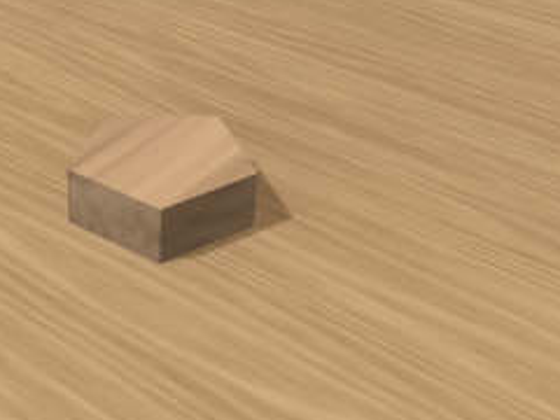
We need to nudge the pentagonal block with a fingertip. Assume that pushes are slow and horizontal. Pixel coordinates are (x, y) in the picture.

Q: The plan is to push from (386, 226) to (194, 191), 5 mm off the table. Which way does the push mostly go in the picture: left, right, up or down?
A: left

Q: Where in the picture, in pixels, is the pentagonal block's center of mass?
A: (161, 181)

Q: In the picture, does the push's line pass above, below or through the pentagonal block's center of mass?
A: Through it

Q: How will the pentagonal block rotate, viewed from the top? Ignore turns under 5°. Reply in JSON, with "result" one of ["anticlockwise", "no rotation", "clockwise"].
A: {"result": "no rotation"}
